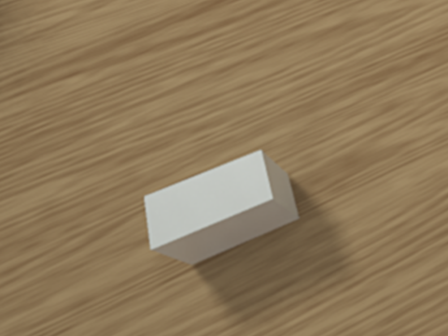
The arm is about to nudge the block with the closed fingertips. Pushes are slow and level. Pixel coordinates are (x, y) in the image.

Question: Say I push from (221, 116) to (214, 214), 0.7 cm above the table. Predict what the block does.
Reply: It slides, and turns counterclockwise by about 55° (seen from above).
